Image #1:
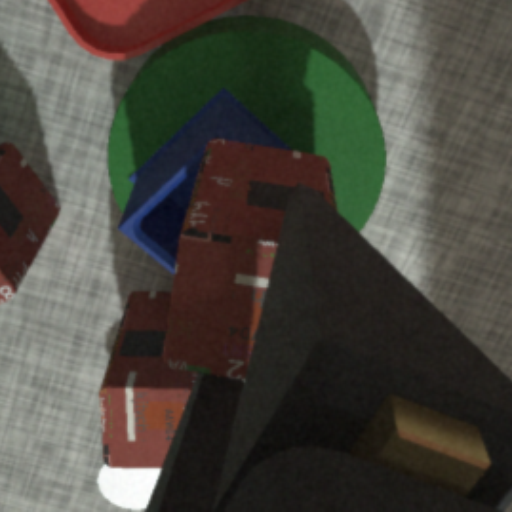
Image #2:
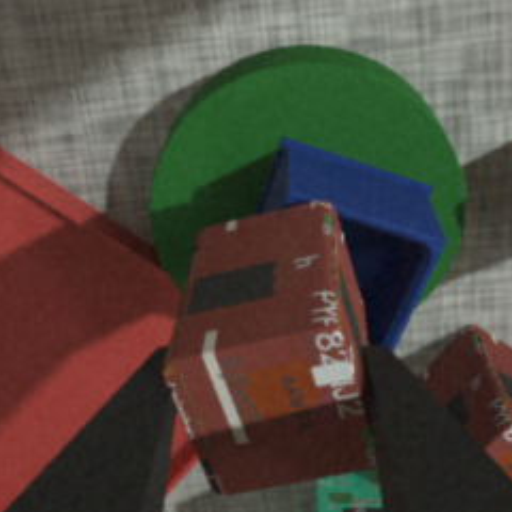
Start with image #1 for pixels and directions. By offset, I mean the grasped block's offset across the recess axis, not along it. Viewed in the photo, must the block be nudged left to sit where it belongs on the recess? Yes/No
Yes

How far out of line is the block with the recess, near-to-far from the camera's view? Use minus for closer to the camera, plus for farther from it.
-12.7 mm

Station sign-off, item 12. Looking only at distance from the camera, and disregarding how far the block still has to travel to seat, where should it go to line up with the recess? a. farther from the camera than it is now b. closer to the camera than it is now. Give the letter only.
a

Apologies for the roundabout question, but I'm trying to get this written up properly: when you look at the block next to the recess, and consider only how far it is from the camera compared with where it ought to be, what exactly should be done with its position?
Move it farther from the camera

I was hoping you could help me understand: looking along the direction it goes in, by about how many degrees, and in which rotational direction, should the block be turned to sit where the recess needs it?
35.7° clockwise

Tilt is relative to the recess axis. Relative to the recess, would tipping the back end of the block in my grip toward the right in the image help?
Yes

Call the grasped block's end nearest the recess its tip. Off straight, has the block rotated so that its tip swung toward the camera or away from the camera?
Away from the camera

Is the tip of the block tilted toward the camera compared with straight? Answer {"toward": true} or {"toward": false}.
{"toward": false}

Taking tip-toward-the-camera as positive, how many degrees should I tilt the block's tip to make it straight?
2.6 degrees

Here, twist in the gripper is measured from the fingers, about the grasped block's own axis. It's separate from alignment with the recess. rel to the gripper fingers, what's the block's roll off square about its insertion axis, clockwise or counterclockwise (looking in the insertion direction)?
counterclockwise

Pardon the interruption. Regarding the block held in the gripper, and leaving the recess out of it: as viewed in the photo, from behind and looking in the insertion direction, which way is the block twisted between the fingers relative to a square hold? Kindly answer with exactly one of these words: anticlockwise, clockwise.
anticlockwise
